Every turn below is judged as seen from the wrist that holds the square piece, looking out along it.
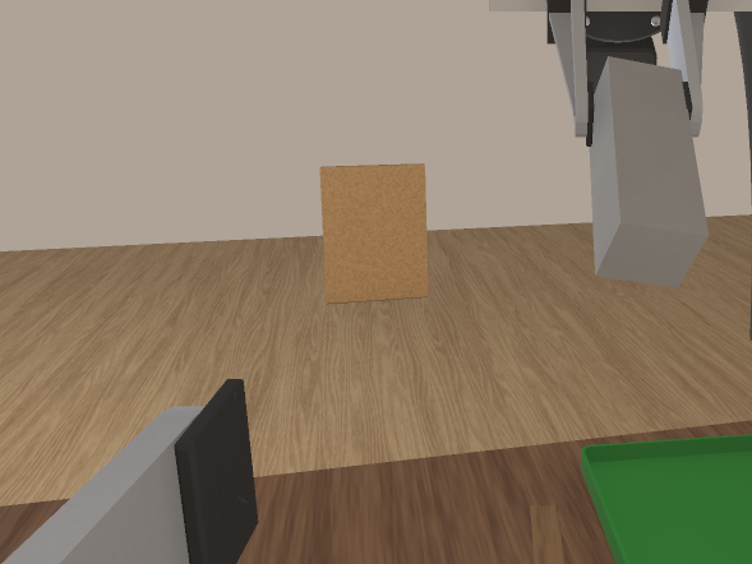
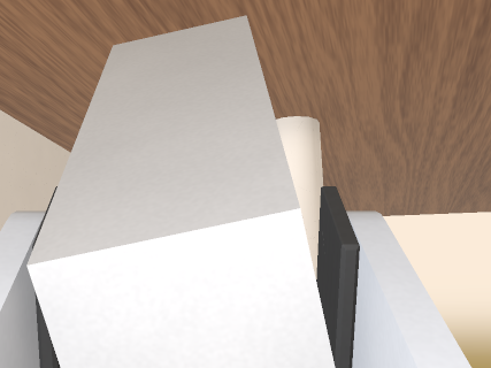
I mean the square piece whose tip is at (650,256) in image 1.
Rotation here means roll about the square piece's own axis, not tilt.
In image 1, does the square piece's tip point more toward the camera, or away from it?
toward
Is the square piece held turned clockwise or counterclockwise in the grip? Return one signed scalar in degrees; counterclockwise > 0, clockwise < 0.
13.1
